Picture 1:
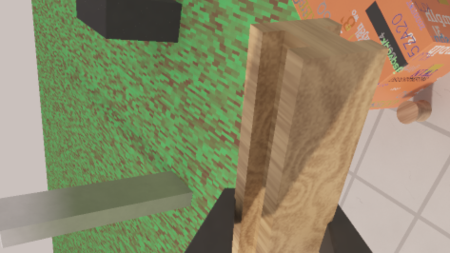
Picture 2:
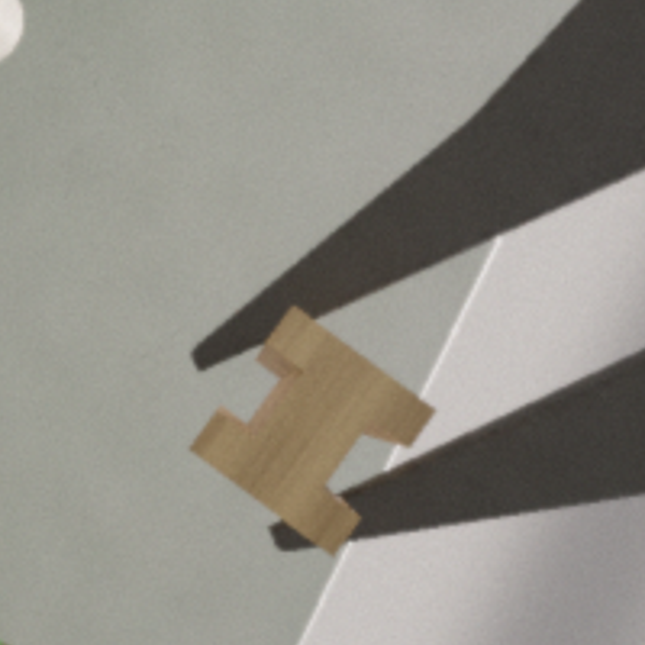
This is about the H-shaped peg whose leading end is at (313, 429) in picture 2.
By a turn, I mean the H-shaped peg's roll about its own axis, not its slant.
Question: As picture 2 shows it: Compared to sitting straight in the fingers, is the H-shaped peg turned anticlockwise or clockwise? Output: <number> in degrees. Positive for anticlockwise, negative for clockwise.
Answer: 29

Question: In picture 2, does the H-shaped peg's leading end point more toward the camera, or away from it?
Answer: toward

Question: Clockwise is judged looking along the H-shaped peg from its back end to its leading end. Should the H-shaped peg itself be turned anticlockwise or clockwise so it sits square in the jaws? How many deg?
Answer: 29° anticlockwise
